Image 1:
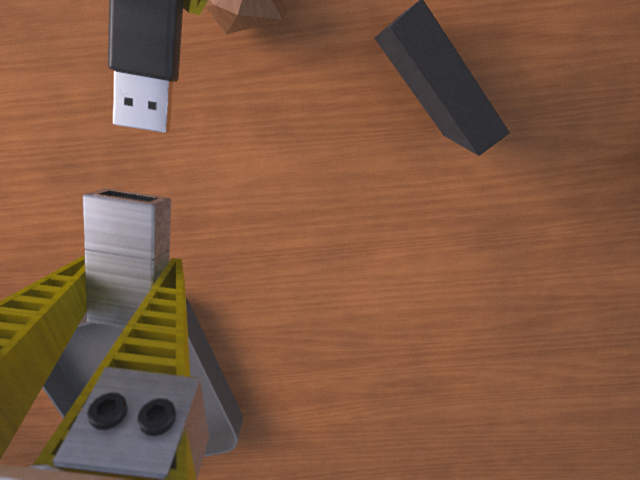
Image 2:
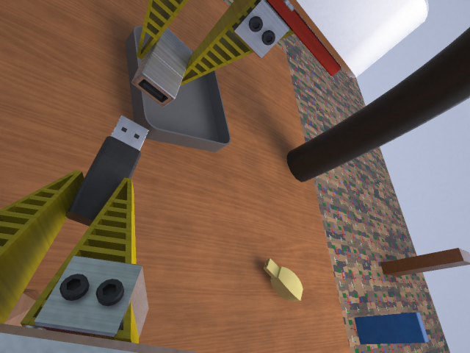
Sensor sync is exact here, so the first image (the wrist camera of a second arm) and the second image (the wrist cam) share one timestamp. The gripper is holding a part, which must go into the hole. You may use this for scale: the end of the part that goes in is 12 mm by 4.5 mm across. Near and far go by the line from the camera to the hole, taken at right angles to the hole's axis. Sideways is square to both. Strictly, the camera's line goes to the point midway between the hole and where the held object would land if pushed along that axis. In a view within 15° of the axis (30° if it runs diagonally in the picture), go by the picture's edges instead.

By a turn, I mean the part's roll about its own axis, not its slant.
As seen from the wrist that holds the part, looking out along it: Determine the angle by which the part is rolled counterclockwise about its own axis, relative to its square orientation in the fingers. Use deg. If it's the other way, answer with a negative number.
-31.8
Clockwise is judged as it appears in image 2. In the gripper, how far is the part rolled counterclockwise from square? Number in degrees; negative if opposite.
-31.8
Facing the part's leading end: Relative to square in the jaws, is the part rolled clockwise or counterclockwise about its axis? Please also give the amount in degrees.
counterclockwise, 31.8 deg
